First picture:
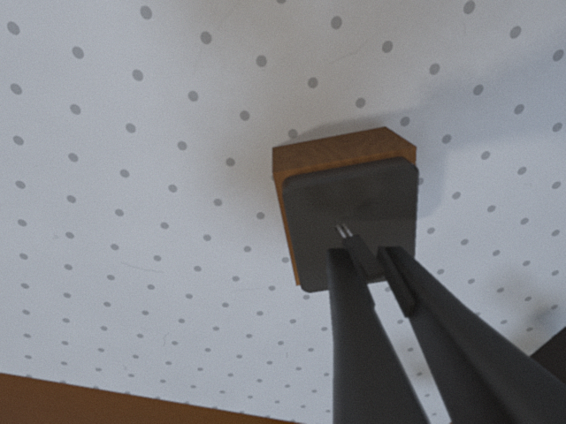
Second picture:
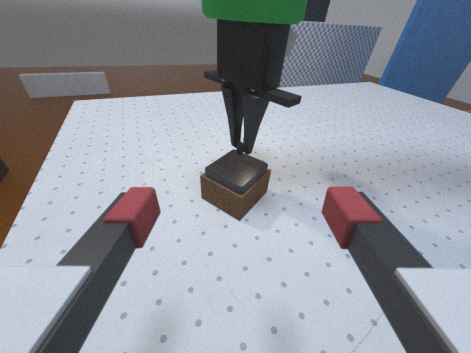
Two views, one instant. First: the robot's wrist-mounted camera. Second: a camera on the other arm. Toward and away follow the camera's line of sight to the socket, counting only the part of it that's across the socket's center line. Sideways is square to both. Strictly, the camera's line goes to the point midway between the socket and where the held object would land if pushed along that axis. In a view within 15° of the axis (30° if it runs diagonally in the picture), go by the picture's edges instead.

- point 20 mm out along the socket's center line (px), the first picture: (352, 260)
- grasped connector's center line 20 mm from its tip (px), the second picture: (240, 146)

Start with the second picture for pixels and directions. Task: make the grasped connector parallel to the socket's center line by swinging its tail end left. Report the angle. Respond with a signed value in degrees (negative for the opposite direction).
3
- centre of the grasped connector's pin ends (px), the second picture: (238, 157)
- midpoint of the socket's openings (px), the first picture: (340, 228)
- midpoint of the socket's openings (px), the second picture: (236, 161)
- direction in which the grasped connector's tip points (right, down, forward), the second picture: [-0.10, 0.52, 0.85]

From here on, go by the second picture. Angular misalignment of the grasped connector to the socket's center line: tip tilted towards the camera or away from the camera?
away

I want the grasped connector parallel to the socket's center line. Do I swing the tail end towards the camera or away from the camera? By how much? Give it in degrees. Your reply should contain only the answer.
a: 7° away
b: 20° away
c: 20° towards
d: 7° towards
b
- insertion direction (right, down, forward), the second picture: [-0.06, 0.78, 0.62]
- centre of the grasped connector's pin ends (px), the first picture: (340, 225)
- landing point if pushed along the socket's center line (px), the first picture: (338, 220)
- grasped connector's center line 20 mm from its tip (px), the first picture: (368, 265)

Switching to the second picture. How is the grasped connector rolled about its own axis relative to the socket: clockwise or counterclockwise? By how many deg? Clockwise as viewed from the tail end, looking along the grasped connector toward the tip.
Can't tell exactly from this view: probably between 14° clockwise and 16° counterclockwise. I'd look again from closer, or from another side.
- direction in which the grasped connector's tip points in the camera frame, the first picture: [-0.31, -0.63, 0.72]
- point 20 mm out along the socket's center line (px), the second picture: (237, 145)

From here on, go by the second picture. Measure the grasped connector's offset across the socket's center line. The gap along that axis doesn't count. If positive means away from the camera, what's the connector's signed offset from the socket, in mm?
+3.1 mm
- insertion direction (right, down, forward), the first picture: [-0.03, -0.48, 0.88]
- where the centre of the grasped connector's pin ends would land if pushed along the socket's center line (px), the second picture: (238, 160)

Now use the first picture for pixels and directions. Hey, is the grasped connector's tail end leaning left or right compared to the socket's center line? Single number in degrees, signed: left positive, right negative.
-10

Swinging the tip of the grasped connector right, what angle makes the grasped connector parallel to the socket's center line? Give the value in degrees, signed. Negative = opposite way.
10

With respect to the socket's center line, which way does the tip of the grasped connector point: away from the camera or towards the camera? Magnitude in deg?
towards, 18°

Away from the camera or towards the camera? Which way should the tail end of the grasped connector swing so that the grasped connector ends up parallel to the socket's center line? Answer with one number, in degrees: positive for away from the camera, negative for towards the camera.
-18
